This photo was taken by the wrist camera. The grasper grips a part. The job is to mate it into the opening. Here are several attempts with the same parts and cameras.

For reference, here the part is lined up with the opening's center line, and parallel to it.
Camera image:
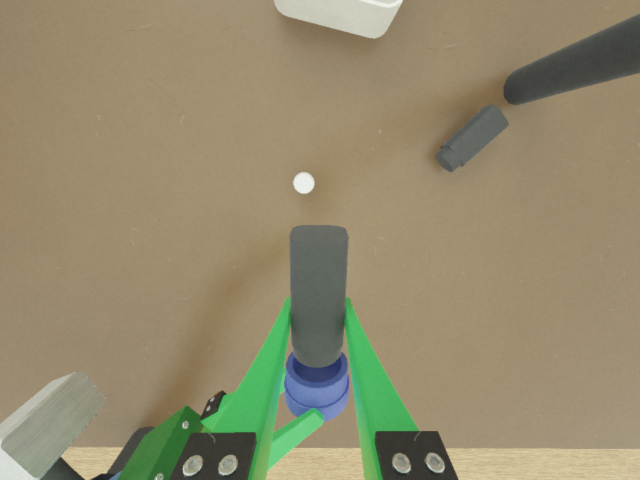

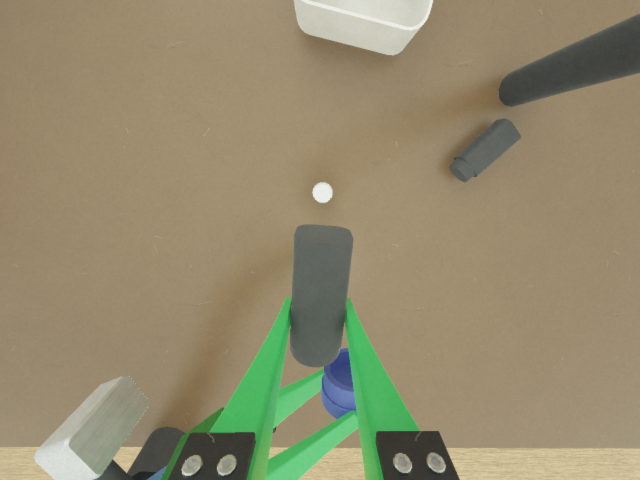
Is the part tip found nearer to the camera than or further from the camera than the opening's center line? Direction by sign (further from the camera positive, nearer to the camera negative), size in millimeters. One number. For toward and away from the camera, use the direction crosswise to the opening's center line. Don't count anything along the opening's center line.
-10.7
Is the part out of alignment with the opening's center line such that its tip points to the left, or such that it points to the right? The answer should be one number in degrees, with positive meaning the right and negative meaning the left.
-3
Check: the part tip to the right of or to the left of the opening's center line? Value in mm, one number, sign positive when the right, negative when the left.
-24.7
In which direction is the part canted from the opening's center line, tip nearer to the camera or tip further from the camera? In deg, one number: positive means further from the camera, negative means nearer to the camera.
0

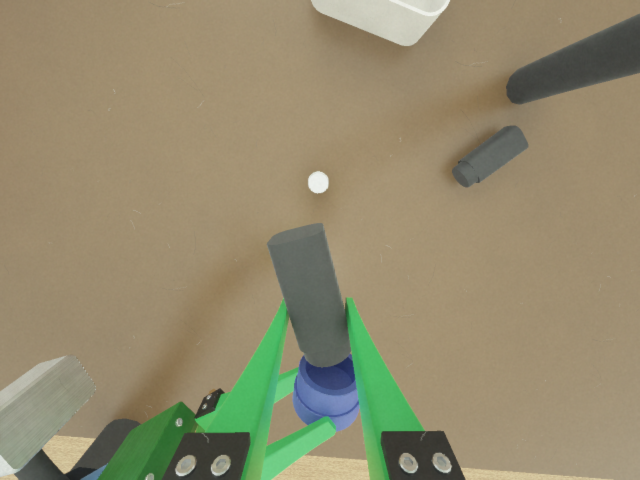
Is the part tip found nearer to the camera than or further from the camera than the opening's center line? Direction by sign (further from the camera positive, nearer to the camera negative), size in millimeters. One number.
5.1
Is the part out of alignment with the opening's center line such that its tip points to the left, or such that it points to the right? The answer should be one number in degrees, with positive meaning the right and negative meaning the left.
21
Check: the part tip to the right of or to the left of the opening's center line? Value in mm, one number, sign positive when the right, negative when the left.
-3.1

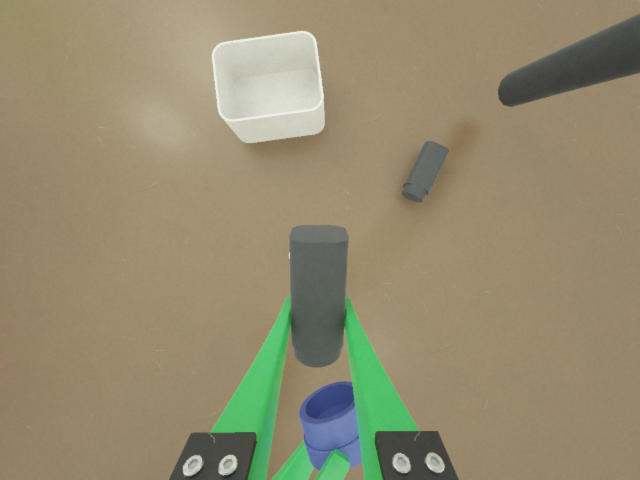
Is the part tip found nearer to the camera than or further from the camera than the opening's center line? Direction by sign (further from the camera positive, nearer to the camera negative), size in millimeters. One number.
6.3
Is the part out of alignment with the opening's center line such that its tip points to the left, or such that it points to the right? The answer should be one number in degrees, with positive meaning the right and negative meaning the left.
-15
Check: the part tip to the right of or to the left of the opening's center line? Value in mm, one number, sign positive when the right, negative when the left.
1.4
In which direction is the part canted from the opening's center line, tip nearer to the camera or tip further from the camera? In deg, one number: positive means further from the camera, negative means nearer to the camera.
24

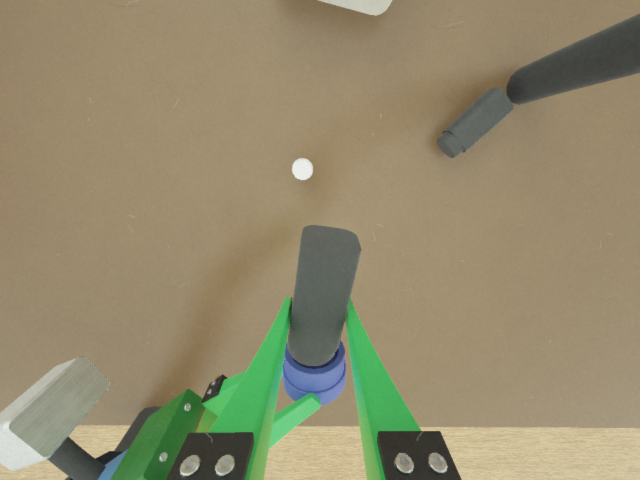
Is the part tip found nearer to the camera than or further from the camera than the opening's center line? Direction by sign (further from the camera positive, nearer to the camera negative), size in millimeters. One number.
-1.5
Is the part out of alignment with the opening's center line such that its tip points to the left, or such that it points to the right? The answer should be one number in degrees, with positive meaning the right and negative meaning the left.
-7
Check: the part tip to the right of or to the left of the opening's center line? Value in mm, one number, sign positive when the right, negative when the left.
-2.1
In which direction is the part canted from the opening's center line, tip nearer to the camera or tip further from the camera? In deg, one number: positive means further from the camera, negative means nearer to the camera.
3

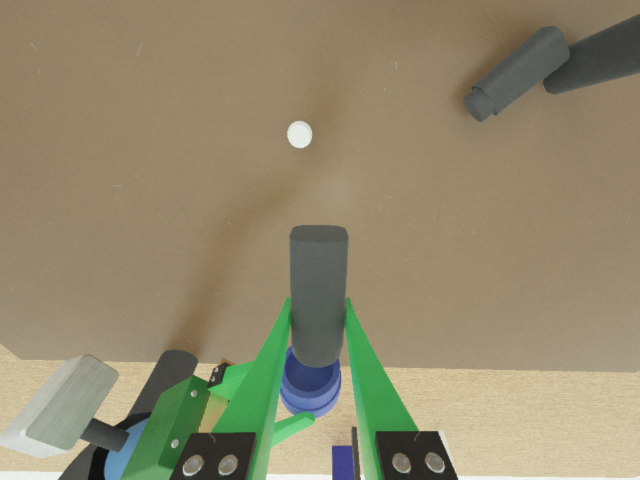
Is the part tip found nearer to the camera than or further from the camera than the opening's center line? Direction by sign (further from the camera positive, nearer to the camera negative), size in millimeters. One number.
3.5
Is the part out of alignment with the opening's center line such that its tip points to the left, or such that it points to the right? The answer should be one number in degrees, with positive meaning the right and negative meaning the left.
-1
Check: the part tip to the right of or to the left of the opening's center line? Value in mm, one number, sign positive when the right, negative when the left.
4.9
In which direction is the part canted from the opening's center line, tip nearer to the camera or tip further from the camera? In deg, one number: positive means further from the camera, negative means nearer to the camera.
-18

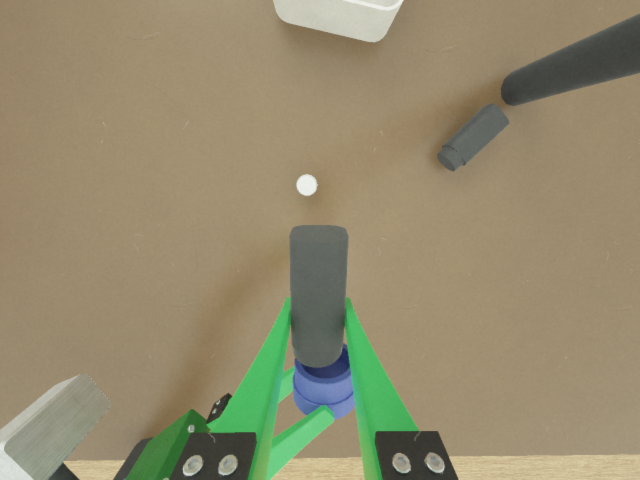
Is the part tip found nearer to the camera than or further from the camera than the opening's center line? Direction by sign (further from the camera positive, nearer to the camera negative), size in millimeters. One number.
1.9
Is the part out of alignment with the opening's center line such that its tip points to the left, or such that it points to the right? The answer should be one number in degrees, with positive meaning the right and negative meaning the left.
-1
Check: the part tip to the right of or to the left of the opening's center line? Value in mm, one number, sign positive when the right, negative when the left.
-5.3
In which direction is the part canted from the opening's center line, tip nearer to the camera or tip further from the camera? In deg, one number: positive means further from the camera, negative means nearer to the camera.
2

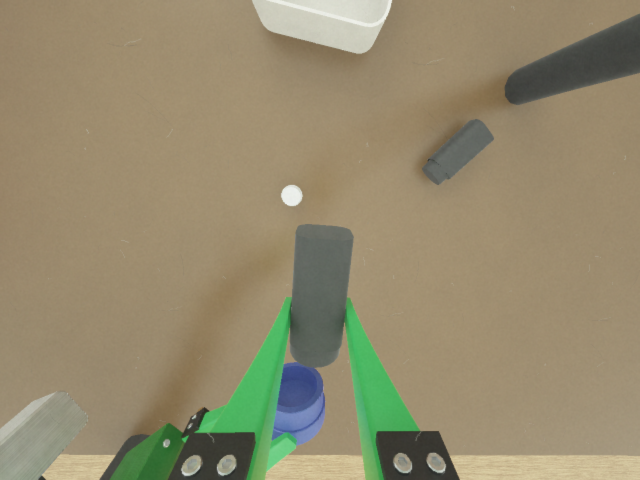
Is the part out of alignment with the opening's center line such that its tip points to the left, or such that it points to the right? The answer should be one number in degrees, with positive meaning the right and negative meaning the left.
-4
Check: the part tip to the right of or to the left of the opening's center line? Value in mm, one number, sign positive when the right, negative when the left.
13.6
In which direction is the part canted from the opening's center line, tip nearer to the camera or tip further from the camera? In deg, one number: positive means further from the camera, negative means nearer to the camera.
-2
